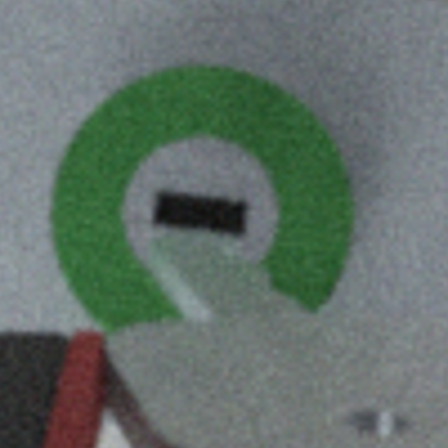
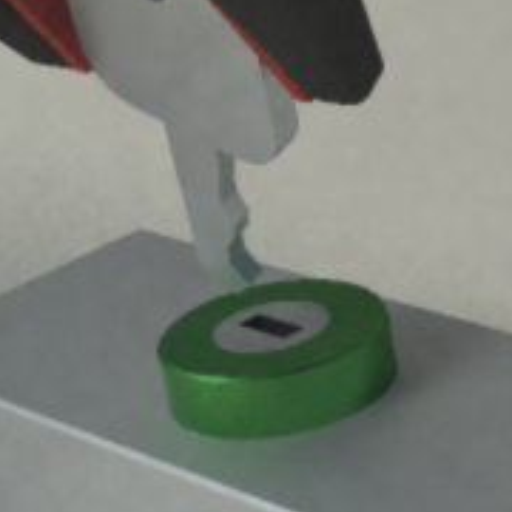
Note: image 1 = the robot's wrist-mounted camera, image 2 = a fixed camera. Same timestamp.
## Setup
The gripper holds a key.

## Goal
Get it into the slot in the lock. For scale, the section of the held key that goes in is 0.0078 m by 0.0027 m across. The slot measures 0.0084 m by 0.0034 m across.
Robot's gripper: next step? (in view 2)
Tilt the key's back end 27 degrees further from the camera, pivoting on its tip. Turn it 6 degrees clockwise, as seen from its back end. Shift the key 2.9 mm to the right and 1.9 mm further from the camera. Then push it straight in.
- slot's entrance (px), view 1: (200, 213)
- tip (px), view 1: (187, 245)
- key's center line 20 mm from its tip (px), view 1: (250, 315)
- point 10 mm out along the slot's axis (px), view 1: (191, 202)
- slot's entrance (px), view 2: (271, 326)
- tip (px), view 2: (237, 283)
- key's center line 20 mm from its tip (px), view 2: (207, 164)
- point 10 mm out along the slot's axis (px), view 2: (255, 247)
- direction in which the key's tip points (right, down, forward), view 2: [0.13, 0.57, 0.81]
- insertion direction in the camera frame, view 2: [0.17, 0.87, 0.46]
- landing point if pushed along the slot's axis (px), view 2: (248, 337)
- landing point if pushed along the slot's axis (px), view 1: (193, 251)
